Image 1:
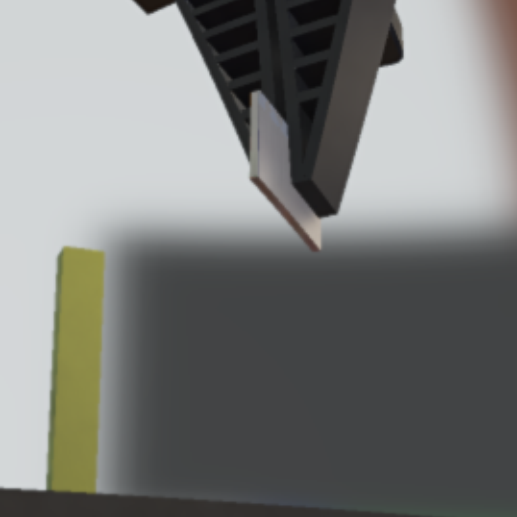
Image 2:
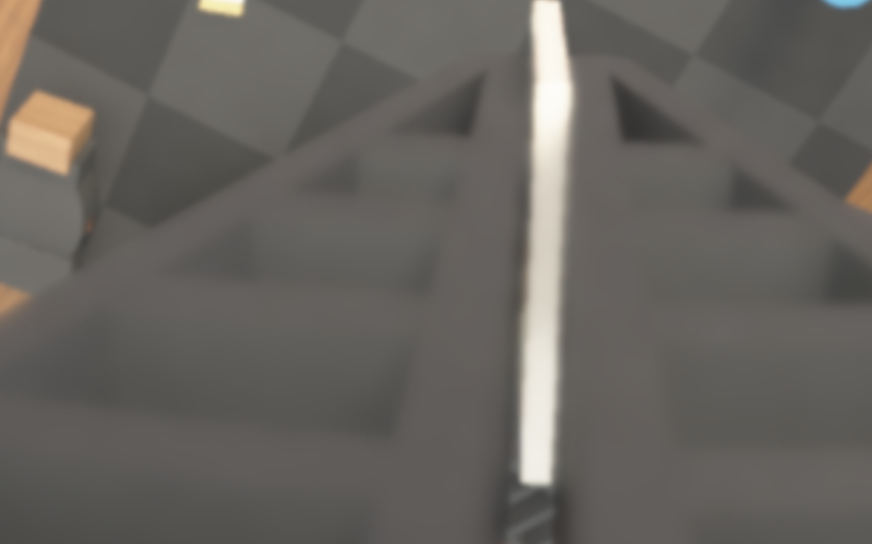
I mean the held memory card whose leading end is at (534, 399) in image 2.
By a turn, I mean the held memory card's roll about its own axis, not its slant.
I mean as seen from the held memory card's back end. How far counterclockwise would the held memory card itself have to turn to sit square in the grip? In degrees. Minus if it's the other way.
-2

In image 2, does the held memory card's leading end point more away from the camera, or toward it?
away
